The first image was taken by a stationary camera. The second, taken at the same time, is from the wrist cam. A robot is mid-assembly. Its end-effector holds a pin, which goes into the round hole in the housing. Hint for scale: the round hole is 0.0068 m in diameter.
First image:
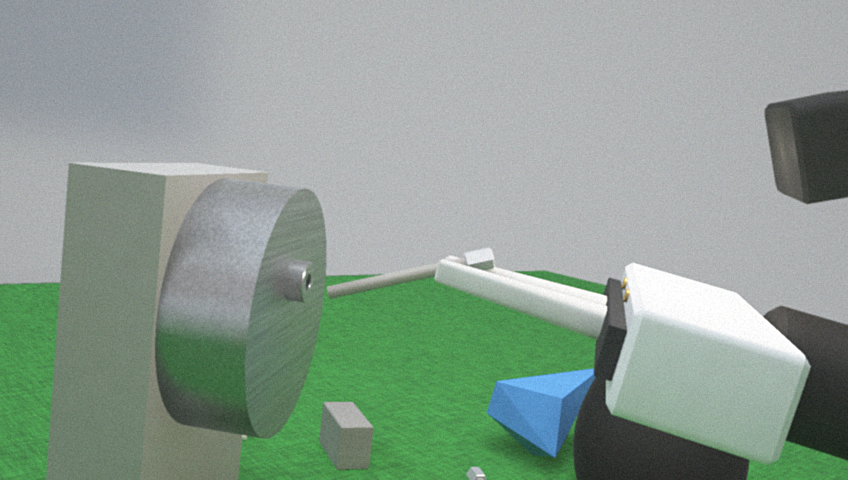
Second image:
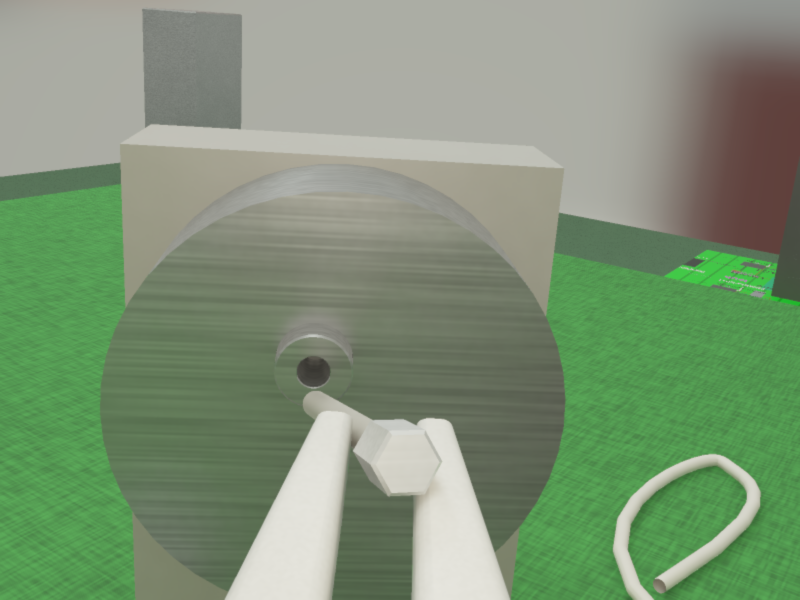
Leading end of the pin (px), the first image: [328, 292]
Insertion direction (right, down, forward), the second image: [-0.07, -0.32, 0.95]
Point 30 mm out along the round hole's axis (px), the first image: [382, 293]
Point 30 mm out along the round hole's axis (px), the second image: [308, 441]
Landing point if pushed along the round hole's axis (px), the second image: [316, 386]
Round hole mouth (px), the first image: [308, 282]
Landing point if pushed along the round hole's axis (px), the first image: [308, 289]
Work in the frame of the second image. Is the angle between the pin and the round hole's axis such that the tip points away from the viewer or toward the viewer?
Away
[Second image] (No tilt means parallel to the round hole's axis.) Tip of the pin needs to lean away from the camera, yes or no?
No
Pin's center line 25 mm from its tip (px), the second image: [341, 420]
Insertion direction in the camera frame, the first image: [-0.98, -0.13, 0.13]
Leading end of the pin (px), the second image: [315, 403]
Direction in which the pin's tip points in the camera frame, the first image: [-0.98, 0.21, -0.02]
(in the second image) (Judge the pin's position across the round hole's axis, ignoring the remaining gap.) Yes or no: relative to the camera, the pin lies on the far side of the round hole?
Yes
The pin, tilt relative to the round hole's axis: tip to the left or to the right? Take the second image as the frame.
Left
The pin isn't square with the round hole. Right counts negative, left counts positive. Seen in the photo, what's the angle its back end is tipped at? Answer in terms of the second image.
-10°
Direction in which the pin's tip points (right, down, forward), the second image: [-0.26, 0.00, 0.96]
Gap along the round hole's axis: 8 mm
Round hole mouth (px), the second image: [313, 372]
